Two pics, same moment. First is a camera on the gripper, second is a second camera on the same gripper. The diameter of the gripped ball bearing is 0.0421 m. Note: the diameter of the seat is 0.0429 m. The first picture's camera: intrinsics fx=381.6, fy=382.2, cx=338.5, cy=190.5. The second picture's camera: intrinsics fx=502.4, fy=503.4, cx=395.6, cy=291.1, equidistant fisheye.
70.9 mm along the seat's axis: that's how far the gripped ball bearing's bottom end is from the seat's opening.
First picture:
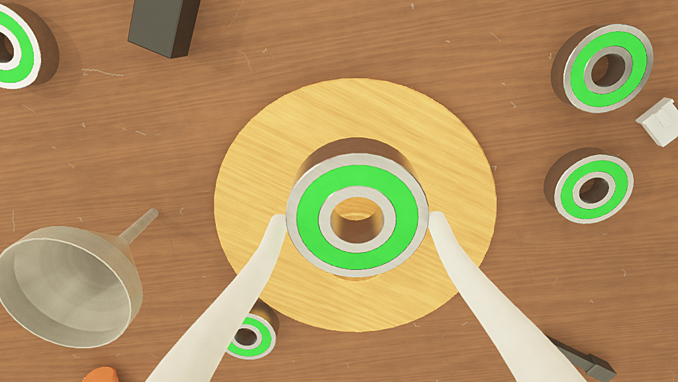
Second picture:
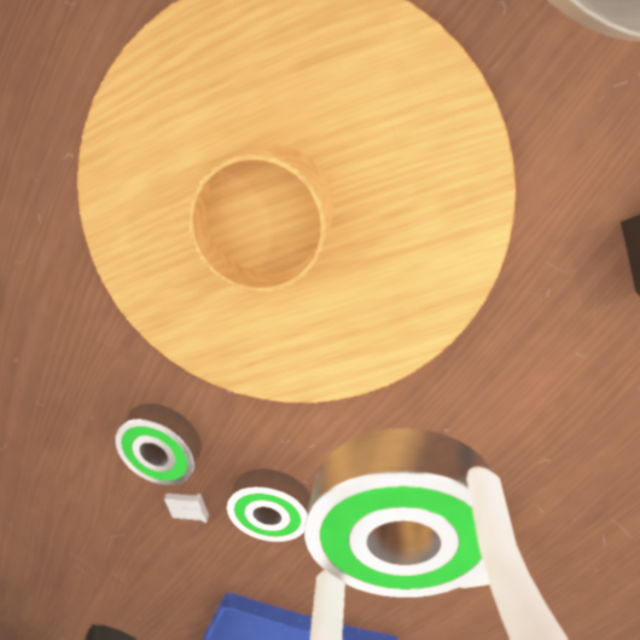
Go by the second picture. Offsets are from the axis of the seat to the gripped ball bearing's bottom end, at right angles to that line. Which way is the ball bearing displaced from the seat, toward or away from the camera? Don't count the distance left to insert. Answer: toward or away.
away
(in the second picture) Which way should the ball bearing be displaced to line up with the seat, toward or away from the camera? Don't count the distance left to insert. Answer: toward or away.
toward
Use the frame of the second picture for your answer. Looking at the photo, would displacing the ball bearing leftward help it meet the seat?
Yes
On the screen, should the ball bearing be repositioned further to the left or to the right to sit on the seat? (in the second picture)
It should be repositioned further to the left.
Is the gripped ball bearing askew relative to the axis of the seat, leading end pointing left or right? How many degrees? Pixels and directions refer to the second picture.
Right, 4°
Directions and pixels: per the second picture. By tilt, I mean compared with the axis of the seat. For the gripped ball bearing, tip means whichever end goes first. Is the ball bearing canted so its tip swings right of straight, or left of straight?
Right
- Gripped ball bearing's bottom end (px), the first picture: x=355, y=199
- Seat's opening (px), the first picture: x=355, y=249
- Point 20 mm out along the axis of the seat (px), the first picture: x=355, y=270
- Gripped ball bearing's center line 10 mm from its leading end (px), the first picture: x=356, y=214
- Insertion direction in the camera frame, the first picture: [0.03, -0.39, 0.92]
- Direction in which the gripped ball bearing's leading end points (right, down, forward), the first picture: [0.01, -0.45, 0.89]
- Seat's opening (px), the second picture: x=254, y=226
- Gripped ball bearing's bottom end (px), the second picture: x=405, y=499
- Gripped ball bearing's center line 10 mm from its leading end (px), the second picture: x=404, y=531
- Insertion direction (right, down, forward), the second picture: [-0.02, -0.40, 0.91]
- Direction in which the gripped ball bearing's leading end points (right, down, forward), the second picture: [0.04, -0.38, 0.92]
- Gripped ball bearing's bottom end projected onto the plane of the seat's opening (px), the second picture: x=398, y=345
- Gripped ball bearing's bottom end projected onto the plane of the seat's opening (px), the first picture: x=354, y=139
